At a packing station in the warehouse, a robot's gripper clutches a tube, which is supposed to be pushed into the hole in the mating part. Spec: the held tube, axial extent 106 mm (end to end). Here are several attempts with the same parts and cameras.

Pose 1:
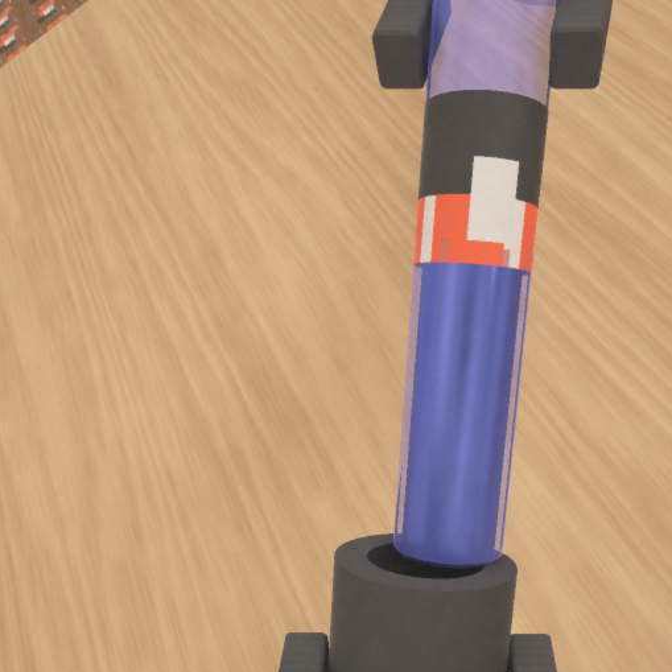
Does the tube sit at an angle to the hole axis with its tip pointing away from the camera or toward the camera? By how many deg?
0°

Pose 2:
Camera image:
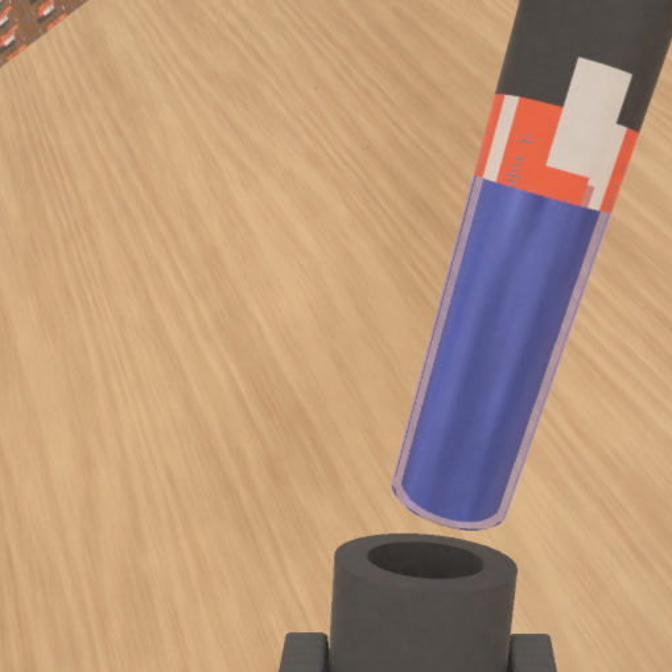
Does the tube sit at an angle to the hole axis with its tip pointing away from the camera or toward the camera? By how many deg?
Away, 13°
